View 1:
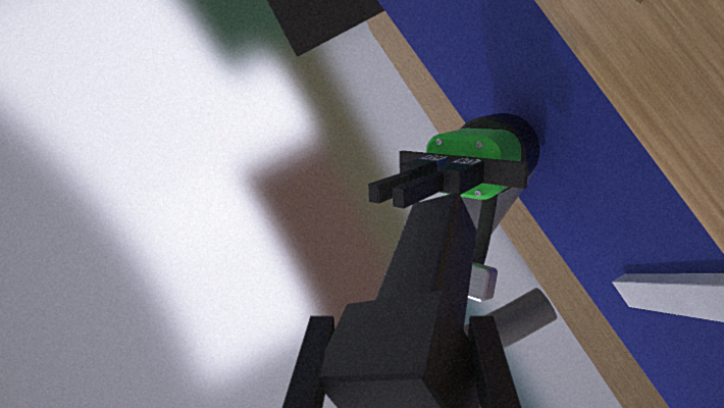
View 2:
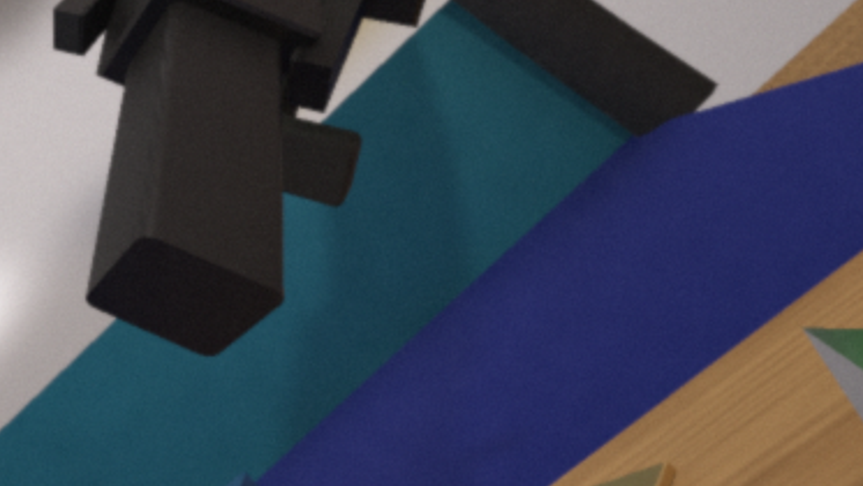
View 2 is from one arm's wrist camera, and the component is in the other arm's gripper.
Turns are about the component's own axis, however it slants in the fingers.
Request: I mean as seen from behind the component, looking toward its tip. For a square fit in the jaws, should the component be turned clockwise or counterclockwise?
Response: Clockwise
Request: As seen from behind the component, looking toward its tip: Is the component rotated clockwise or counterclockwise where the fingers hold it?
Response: Counterclockwise
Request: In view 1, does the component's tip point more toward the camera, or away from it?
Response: Away
